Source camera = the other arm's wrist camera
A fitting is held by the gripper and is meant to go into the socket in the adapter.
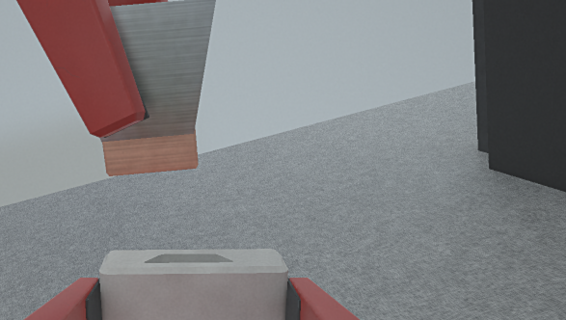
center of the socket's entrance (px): [188, 258]
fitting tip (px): [153, 170]
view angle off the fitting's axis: 82 degrees
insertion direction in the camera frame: [0.00, 0.96, 0.29]
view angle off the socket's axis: 70 degrees
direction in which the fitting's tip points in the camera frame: [0.08, 0.96, 0.26]
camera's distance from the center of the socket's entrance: 15.3 cm
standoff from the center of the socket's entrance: 26 mm
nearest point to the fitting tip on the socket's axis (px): [188, 171]
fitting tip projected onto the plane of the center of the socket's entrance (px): [155, 257]

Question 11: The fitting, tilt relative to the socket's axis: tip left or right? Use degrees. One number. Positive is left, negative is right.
-5

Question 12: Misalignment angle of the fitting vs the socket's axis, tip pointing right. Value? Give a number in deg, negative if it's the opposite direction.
5

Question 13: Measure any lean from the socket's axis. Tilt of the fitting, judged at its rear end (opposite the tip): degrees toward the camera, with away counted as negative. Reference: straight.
-2°
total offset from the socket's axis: 10 mm
